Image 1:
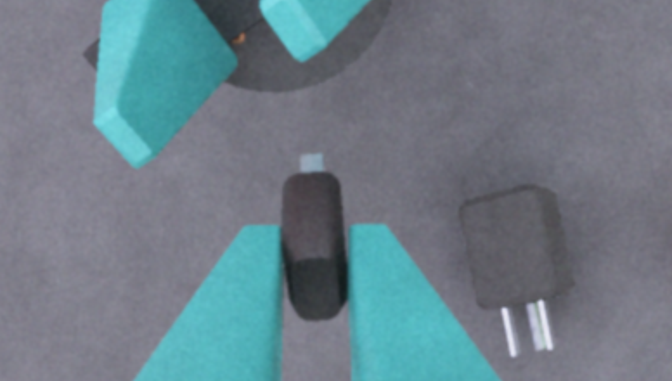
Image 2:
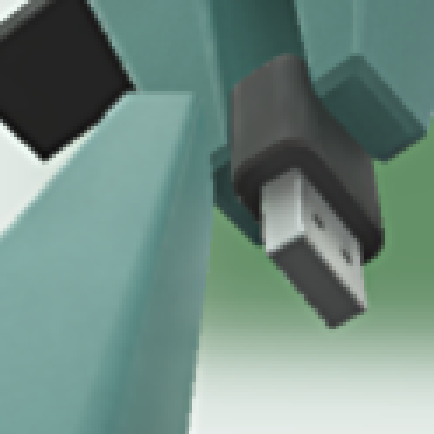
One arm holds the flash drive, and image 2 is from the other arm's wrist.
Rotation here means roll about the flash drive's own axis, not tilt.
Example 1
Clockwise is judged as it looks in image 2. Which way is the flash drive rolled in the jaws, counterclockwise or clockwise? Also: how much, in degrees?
Clockwise, 5 degrees

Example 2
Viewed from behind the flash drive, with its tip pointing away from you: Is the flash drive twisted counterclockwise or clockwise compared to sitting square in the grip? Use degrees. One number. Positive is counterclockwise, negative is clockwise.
5

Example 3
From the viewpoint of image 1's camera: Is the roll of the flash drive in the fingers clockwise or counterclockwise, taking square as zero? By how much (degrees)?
Counterclockwise, 5 degrees
